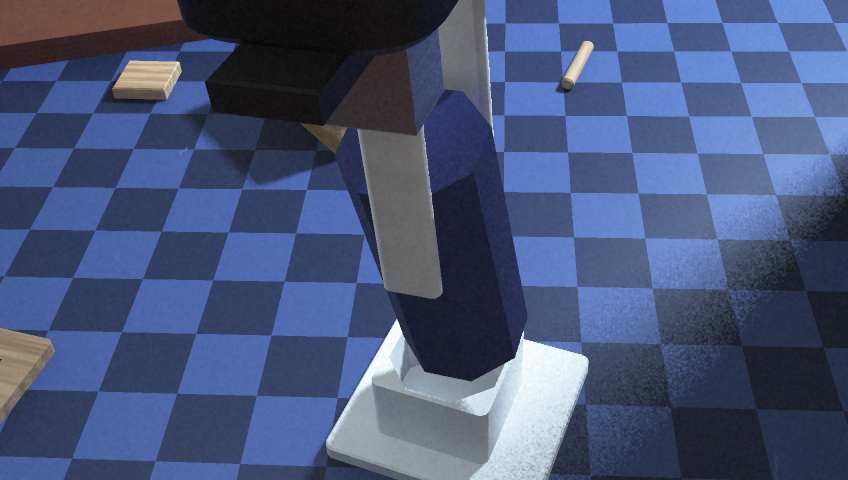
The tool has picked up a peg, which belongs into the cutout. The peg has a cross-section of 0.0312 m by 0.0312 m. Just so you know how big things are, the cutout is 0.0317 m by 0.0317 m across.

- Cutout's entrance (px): (449, 355)
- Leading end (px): (465, 326)
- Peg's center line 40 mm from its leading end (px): (439, 236)
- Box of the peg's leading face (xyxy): [406, 277, 525, 379]
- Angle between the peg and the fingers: 13°
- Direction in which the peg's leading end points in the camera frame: [0.18, 0.60, 0.78]
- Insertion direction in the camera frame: [0.04, 0.74, 0.67]
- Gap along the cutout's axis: 17.1 mm
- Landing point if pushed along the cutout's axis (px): (466, 368)
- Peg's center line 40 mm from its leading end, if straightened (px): (463, 213)
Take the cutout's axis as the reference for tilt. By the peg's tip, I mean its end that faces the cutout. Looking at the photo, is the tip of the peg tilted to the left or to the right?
To the right.
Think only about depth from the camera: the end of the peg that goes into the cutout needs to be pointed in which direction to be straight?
Toward the camera
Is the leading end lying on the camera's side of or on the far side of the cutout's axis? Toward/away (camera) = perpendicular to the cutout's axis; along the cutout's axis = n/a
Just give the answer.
Camera's side
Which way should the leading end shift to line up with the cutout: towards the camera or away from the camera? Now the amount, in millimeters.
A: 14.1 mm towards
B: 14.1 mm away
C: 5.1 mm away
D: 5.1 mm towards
C
